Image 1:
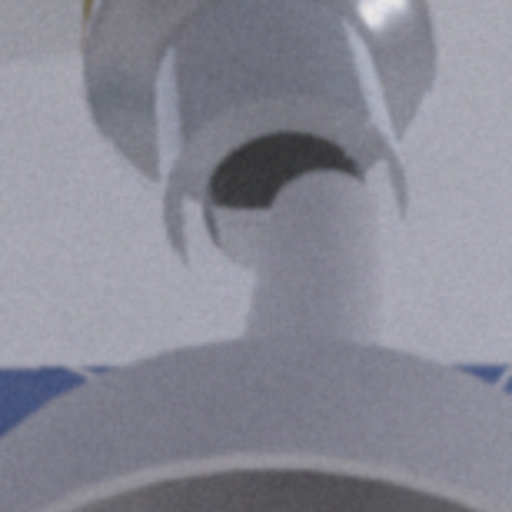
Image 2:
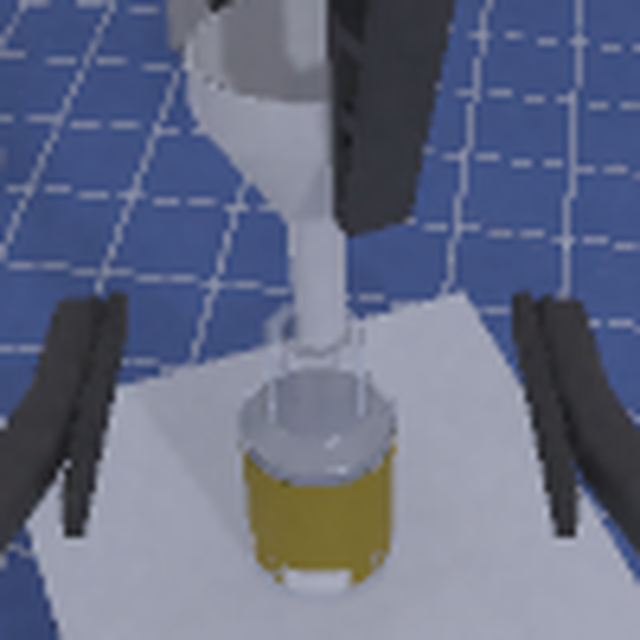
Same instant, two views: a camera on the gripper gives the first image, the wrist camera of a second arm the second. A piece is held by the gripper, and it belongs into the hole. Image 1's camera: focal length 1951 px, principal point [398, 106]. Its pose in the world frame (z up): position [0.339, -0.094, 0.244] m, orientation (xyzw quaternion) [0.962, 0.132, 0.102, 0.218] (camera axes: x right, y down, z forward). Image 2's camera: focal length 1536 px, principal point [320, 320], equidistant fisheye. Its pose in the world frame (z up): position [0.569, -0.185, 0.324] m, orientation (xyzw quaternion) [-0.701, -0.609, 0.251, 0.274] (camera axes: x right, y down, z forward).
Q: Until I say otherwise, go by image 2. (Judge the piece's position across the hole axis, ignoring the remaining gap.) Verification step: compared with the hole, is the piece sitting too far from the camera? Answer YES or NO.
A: NO
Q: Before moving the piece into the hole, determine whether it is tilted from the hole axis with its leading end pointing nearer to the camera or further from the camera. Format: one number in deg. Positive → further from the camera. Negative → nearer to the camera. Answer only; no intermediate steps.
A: -8
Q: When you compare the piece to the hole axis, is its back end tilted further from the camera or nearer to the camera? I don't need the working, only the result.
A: Further
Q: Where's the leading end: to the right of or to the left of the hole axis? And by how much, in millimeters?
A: 1.2 mm right
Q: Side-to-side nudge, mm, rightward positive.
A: -1.2 mm
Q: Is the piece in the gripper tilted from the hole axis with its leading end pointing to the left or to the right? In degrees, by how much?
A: 1 degree right
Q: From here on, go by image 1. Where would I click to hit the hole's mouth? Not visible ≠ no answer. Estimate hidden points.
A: [286, 205]
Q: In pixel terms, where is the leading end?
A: [326, 221]
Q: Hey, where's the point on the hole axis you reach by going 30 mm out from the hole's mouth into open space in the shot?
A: [326, 433]
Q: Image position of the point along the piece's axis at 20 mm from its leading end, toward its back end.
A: [316, 358]
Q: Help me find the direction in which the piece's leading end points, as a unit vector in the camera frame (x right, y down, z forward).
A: [0.00, -0.41, 0.91]
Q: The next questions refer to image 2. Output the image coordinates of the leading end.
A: [321, 333]
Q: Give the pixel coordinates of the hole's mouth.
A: [314, 334]
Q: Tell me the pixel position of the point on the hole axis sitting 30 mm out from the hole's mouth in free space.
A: [311, 217]
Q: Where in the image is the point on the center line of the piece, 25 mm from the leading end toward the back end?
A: [316, 222]
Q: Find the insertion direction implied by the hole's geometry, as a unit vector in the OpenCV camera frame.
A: [0.02, 0.69, 0.72]
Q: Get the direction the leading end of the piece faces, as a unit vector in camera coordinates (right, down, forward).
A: [0.03, 0.79, 0.62]
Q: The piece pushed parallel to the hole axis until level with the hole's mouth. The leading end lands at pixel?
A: [321, 344]
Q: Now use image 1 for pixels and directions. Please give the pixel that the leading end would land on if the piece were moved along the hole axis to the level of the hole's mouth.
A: [322, 202]
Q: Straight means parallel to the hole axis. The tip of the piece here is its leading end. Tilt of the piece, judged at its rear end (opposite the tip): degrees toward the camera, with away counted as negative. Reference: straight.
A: 4°
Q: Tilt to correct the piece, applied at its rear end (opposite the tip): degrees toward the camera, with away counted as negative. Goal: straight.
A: -4°
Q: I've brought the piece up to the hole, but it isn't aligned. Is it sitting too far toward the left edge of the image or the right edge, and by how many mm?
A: The right edge, 2.8 mm
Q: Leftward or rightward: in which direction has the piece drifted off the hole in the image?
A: Rightward
